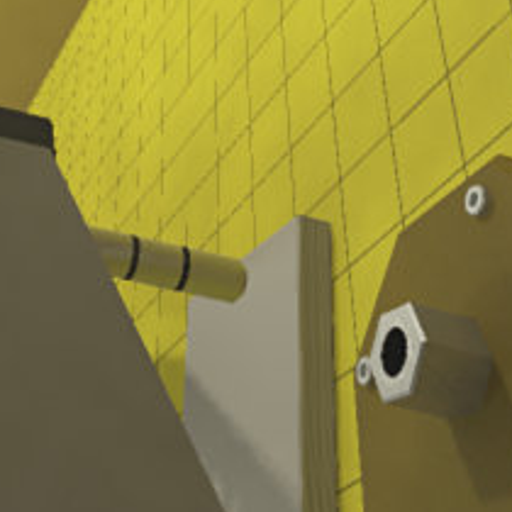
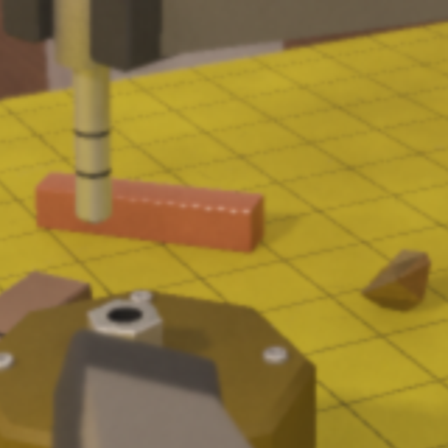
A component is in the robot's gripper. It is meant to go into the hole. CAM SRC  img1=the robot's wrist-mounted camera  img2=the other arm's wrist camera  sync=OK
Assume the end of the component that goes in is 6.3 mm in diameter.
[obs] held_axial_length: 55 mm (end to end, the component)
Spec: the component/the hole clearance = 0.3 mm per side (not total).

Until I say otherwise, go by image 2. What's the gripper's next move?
Move the component 4.8 mm right and 4.5 mm away from the camera. Then slide it straight in.
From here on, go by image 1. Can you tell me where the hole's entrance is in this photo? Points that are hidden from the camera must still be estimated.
(394, 351)
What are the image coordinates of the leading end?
(241, 282)
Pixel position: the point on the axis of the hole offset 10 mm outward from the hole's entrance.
(329, 335)
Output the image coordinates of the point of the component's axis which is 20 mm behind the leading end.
(108, 252)
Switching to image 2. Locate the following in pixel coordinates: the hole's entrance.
(124, 315)
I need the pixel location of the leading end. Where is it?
(94, 218)
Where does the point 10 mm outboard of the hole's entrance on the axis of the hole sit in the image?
(122, 266)
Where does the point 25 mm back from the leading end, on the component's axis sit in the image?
(91, 85)
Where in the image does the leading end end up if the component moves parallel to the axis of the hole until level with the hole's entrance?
(99, 327)
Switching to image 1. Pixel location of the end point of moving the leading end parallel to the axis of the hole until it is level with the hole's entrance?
(380, 318)
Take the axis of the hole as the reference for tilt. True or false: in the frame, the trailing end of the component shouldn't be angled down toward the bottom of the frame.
True
